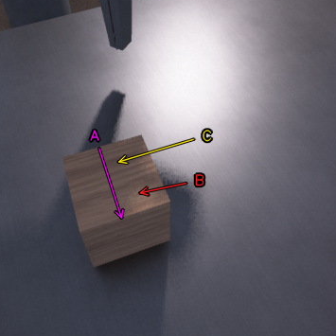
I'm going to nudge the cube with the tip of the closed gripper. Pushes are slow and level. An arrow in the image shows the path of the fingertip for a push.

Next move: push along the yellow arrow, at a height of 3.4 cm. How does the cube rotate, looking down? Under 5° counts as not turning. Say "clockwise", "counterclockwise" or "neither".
counterclockwise

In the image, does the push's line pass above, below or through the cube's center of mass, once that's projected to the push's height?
Above it

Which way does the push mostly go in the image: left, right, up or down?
left

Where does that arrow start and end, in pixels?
From (193, 139) to (119, 161)
